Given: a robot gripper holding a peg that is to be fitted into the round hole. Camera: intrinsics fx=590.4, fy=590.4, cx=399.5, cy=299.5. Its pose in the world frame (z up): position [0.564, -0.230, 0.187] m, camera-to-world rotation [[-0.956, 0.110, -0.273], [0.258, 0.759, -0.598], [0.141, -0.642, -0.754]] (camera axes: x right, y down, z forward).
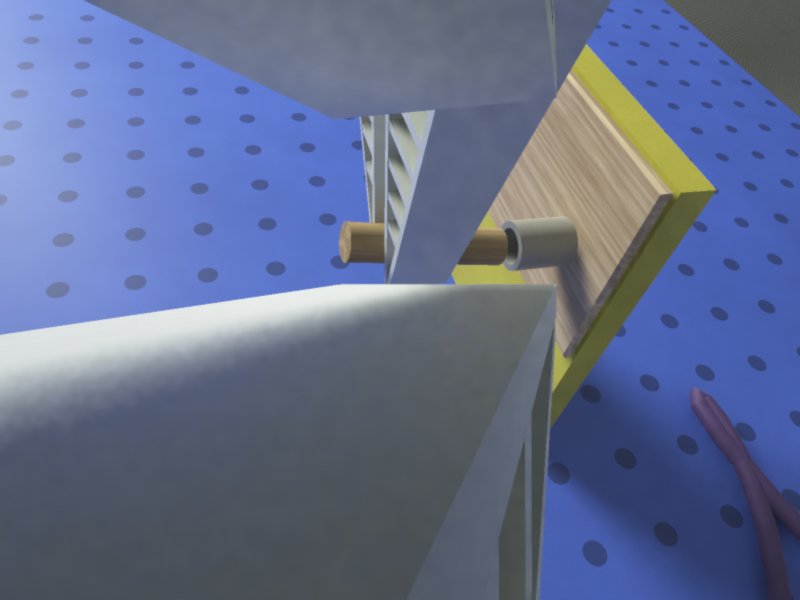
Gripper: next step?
Swing the peg's rear end 6 deg toward the bottom of the picture and 6 deg to the far side, pivoting on its tip. Shift the peg 3.1 mm to the far side. Then guide it straight in.
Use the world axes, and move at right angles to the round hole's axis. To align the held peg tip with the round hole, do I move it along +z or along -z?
-z
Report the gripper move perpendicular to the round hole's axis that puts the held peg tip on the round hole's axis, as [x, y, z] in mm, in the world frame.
[0.0, -2.0, -2.3]
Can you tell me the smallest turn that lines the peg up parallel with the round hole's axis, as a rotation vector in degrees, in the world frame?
[0, 9, 0]
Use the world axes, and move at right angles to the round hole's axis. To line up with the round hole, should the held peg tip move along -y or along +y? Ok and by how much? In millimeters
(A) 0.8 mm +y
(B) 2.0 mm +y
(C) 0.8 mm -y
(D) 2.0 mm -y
D
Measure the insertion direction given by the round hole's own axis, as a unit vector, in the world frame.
[-1.00, 0.00, 0.00]
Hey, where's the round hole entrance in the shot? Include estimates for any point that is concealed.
[509, 246]
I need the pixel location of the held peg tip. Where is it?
[497, 246]
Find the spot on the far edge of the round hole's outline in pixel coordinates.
[501, 246]
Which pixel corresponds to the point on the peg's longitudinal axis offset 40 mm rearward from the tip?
[355, 242]
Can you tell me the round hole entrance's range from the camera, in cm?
16.6 cm
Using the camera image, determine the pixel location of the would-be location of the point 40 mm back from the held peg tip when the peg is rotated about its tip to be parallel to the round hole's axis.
[351, 260]
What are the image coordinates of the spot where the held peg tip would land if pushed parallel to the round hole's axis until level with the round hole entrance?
[514, 245]
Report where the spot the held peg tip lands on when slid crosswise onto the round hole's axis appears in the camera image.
[493, 247]
